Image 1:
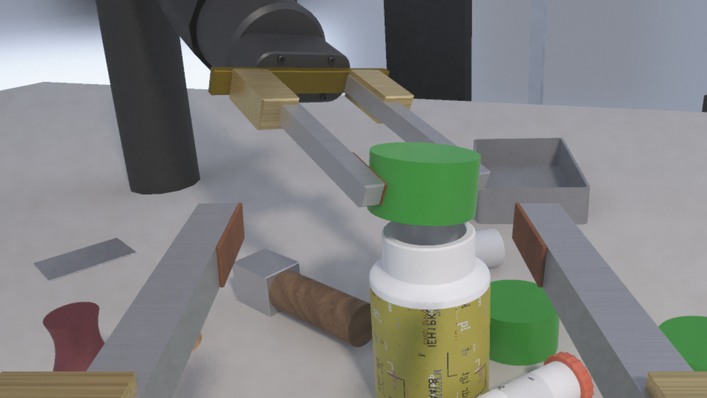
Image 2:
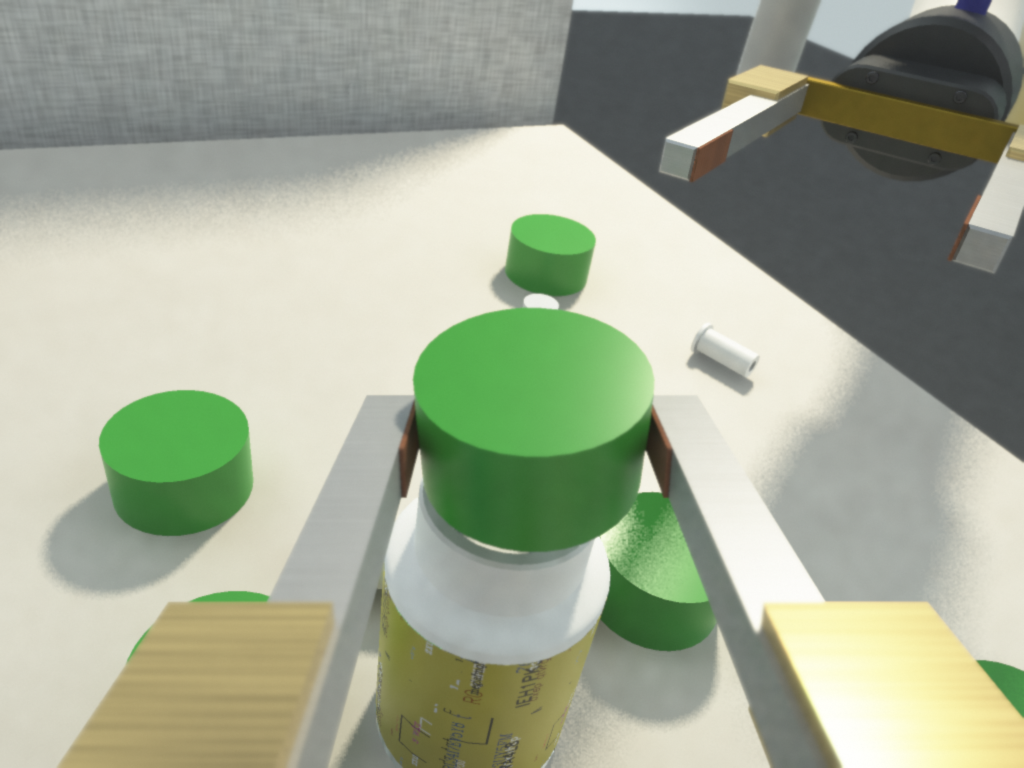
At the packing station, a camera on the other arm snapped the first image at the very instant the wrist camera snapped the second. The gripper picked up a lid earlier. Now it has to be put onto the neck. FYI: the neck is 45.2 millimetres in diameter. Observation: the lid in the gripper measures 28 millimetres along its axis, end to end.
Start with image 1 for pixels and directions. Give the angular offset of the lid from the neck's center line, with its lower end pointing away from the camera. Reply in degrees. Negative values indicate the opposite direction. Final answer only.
-6
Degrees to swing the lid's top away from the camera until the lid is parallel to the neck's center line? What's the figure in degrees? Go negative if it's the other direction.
-6
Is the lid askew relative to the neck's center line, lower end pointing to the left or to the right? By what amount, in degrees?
left, 5°
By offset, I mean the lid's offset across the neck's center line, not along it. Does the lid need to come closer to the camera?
No.
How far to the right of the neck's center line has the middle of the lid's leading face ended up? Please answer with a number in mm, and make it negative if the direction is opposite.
-3
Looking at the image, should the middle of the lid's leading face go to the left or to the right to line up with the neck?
right
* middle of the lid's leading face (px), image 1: [420, 210]
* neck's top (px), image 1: [427, 229]
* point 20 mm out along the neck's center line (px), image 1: [427, 190]
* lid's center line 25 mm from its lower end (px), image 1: [424, 158]
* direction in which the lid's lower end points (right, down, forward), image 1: [-0.05, 0.97, 0.26]
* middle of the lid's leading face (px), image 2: [531, 467]
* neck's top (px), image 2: [511, 494]
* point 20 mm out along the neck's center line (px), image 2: [523, 433]
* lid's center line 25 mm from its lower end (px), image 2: [533, 384]
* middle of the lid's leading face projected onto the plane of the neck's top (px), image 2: [524, 498]
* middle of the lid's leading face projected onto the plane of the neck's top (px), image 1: [421, 230]
